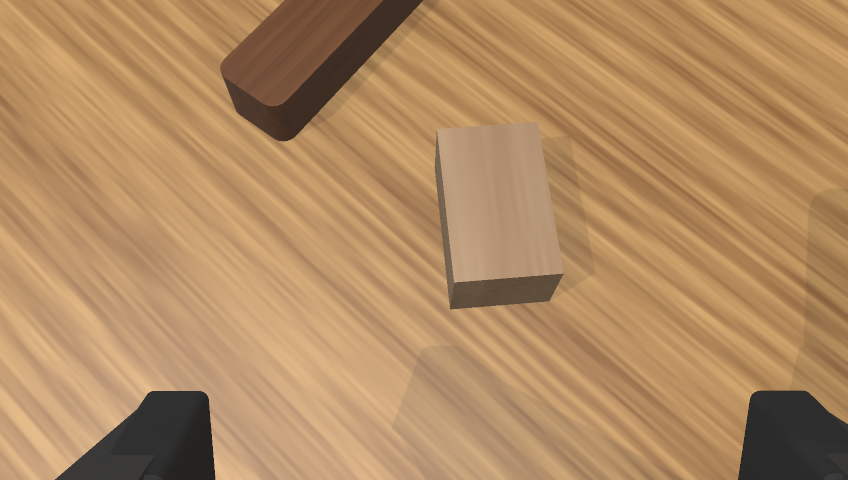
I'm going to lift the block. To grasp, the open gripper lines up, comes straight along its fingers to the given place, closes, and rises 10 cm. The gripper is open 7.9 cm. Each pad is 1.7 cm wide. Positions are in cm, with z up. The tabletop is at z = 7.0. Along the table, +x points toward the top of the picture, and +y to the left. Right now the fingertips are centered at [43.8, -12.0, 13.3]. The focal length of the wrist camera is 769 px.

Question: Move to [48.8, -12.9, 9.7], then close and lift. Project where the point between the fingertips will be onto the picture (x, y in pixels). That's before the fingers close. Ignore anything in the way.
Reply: [500, 235]

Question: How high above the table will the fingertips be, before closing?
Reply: 2.7 cm

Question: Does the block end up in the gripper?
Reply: No.

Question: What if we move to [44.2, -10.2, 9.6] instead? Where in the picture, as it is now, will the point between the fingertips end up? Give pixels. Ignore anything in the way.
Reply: [369, 455]

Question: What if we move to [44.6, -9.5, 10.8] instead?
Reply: [331, 424]

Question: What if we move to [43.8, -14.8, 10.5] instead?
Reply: [619, 469]

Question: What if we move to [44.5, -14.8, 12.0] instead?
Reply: [637, 419]

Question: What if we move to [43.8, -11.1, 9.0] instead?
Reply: [418, 477]
